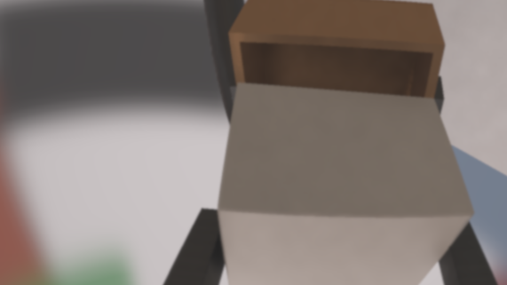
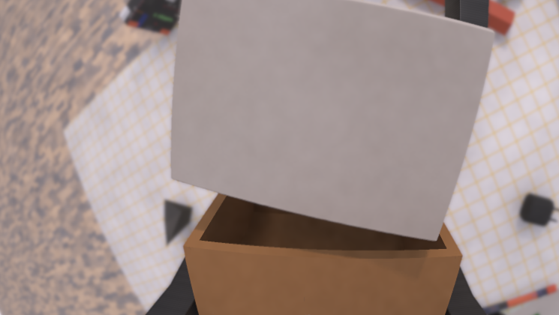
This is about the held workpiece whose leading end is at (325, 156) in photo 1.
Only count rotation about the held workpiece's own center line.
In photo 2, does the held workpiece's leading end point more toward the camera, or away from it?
Away

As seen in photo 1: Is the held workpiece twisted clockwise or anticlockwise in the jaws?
Clockwise
